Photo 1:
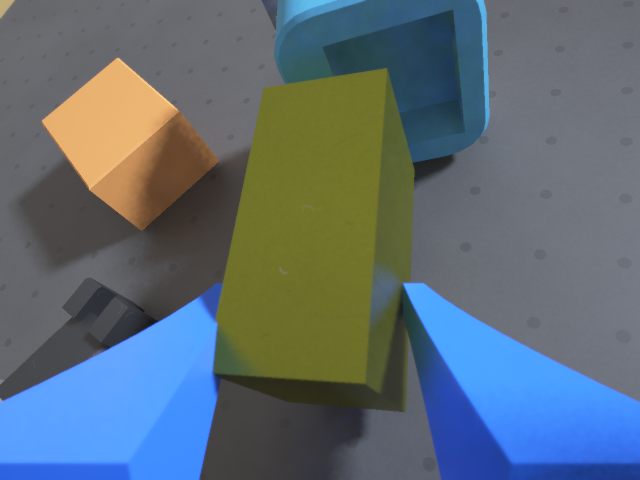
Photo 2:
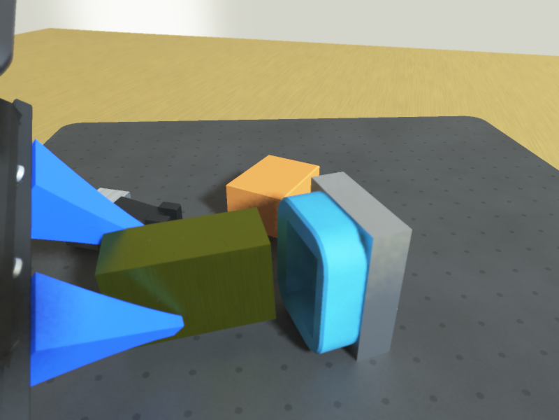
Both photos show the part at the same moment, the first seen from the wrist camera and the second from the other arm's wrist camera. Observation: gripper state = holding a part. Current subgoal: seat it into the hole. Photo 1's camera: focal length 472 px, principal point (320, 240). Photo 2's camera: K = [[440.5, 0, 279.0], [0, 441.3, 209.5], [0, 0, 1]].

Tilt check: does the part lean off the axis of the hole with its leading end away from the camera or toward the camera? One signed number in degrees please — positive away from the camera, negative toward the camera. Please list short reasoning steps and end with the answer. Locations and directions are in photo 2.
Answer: If it were straight, the part would be seen about 75° from end-on
It's seen about 83° from end-on
Its tail end leans 83 - 75 = 8° away from the camera, so its leading end points toward the camera
=> -8
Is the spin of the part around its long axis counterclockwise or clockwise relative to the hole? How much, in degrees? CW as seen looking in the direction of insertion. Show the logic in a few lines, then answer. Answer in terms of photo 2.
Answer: Across its leading end, its midline runs from (263, 224) to (269, 296)
Matched to the hole, that would run from (263, 224) to (269, 296)
So it's rolled about 0°
=> 0°
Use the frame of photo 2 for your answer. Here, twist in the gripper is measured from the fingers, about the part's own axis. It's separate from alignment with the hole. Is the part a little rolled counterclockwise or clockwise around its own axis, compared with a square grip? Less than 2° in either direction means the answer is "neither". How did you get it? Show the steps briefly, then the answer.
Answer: Across its leading end, its midline runs from (263, 224) to (269, 296)
Square in the fingers, that would run from (266, 234) to (266, 286)
So it's rolled about 19° counterclockwise
=> counterclockwise
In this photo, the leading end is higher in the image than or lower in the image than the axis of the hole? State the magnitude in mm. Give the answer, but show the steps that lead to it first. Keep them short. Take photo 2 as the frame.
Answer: Leading end at (266, 262), hole at (299, 278)
Gap along the axis ≈ 8.2 mm
Pushed straight in, it lands at (286, 257)
Its miss has a component of 23.2 px up in the image
Scale that way ≈ 2.75 px/mm
Offset = 23.2 / 2.75 = 8.4 mm
=> 8.4 mm higher
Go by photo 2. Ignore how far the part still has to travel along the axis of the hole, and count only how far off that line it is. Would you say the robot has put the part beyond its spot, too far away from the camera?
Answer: Yes
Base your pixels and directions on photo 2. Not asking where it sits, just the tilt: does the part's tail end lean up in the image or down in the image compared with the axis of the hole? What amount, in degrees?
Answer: 2° up
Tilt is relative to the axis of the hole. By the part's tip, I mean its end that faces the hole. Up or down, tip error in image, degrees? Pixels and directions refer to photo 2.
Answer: Down 2°
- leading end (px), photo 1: (346, 133)
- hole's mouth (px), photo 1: (400, 93)
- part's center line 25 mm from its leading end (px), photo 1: (335, 235)
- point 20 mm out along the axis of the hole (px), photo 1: (409, 164)
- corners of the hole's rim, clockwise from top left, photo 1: (322, 46), (453, 9), (465, 132), (363, 154)
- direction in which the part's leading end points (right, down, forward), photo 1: [0.11, -0.91, 0.41]
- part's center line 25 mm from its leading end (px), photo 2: (198, 274)
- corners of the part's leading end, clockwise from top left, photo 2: (256, 207), (270, 244), (276, 318), (262, 276)
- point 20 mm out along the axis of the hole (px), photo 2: (246, 291)
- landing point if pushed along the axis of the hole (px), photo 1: (345, 106)
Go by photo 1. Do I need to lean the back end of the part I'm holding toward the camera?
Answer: Yes.
